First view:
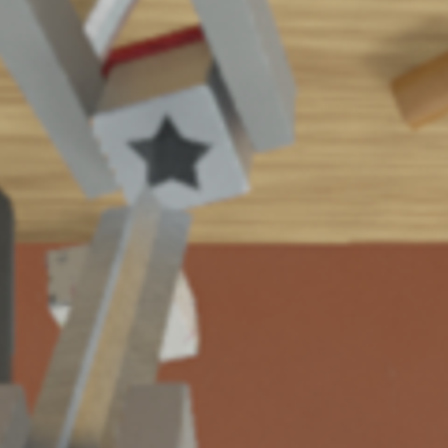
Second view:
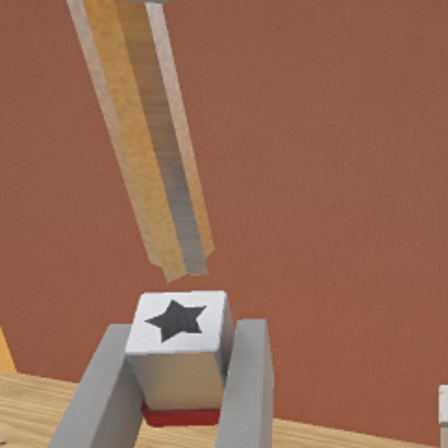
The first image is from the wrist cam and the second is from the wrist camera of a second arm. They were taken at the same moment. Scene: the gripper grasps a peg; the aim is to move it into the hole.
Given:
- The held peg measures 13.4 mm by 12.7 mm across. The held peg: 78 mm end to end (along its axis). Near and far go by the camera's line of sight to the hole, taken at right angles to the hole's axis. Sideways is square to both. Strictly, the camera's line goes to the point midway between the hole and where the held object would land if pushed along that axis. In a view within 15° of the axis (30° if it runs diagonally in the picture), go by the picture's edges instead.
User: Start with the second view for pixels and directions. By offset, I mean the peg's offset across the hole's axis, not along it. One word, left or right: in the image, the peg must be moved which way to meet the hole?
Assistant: left
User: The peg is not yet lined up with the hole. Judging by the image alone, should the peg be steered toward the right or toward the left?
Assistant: Toward the left
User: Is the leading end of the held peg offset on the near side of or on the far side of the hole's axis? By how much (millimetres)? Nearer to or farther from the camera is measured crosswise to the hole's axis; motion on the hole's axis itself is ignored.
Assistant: far side, 2.8 mm
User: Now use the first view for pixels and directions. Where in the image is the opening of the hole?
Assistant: (170, 156)
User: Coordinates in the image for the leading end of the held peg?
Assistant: (149, 221)
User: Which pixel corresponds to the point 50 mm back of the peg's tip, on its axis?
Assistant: (92, 426)
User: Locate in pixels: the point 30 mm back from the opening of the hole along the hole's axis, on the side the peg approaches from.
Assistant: (142, 256)
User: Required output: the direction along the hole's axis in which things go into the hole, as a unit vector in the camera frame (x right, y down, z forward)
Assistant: [-0.02, -0.64, 0.77]
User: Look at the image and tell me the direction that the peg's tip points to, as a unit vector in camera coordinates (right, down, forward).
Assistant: [-0.02, -0.64, 0.77]
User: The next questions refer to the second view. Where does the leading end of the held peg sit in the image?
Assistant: (185, 265)
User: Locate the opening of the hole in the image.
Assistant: (177, 320)
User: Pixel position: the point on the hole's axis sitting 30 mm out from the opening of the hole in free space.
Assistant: (141, 200)
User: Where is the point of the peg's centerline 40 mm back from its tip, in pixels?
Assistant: (132, 69)
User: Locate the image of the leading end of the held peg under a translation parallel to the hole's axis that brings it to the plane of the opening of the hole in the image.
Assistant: (196, 306)
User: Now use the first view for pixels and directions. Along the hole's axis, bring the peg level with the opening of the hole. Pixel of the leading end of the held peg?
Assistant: (159, 185)
